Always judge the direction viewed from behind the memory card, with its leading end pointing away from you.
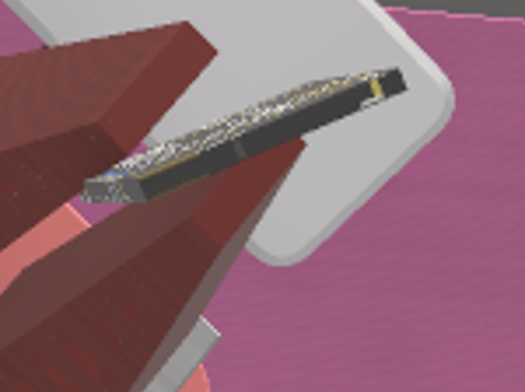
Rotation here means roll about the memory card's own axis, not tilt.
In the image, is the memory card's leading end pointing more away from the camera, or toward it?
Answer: toward

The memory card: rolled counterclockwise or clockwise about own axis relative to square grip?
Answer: counterclockwise

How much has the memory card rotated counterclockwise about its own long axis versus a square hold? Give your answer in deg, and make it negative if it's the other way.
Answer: +22
